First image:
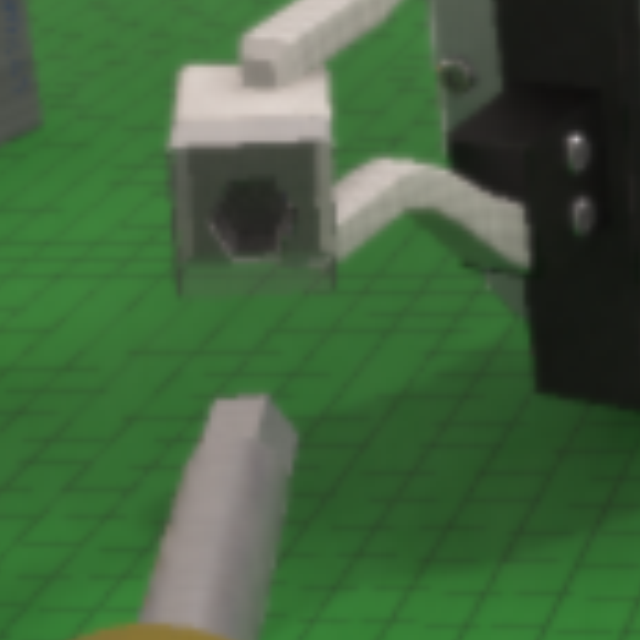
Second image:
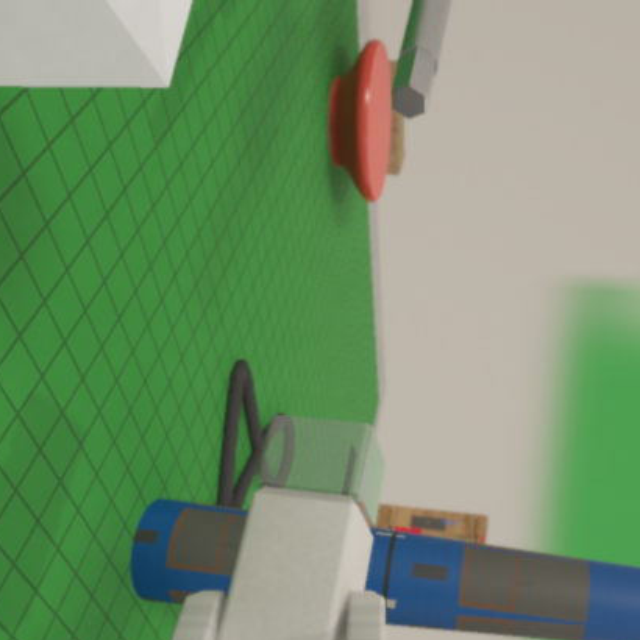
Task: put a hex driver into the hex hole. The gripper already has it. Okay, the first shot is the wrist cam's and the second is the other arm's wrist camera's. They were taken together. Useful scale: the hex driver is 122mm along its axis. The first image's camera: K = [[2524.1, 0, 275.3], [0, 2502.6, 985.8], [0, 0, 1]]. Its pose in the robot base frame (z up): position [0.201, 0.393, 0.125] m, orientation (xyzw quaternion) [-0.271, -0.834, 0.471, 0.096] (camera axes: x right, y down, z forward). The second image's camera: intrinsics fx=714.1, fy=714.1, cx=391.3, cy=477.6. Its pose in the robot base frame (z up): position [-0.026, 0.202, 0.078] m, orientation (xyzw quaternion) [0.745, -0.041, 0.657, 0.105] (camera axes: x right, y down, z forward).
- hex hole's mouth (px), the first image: (253,220)
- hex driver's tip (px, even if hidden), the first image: (248,438)
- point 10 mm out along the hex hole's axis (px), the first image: (252,248)
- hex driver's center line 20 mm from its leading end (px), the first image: (221,540)
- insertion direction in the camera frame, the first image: [0.00, -0.52, 0.85]
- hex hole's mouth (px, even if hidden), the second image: (331,442)
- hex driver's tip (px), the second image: (409,102)
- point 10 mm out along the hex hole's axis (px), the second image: (343,382)
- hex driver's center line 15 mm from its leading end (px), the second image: (421,48)
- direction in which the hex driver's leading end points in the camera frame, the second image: [-0.16, 0.89, -0.42]
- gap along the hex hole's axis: 0.067 m
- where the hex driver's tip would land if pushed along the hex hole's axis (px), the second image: (340,442)
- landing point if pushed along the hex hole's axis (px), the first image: (254,204)
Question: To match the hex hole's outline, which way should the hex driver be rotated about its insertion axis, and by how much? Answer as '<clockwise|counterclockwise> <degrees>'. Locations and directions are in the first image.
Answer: clockwise 6
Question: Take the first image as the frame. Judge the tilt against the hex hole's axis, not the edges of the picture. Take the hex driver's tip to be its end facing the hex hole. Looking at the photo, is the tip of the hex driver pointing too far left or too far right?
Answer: It's pointing too far right.
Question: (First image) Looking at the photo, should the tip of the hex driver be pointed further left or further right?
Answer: It should be pointed further left.
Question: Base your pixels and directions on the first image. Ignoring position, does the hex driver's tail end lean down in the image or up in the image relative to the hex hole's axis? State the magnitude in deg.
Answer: 0°
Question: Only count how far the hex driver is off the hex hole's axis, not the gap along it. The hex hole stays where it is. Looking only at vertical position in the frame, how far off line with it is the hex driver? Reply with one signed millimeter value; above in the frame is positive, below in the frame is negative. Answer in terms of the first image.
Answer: +1 mm
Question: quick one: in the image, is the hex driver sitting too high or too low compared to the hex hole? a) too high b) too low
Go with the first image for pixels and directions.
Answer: a
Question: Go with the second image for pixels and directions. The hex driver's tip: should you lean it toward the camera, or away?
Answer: away
